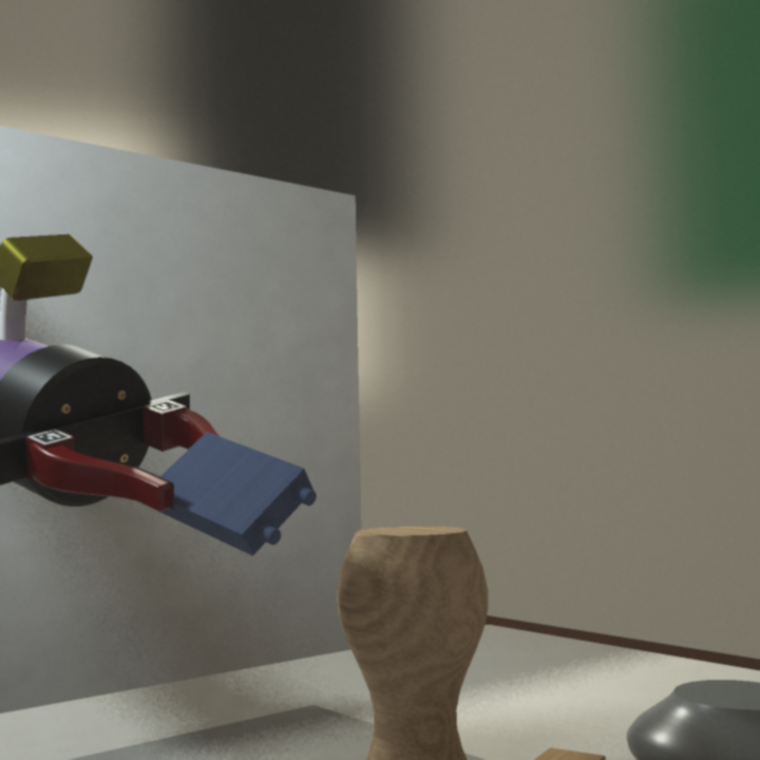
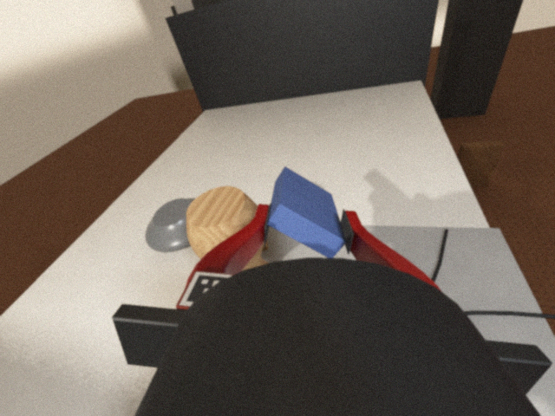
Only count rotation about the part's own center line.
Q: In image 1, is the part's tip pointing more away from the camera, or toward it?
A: toward
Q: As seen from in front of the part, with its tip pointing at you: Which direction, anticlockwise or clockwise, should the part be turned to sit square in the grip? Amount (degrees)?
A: clockwise, 27.7°
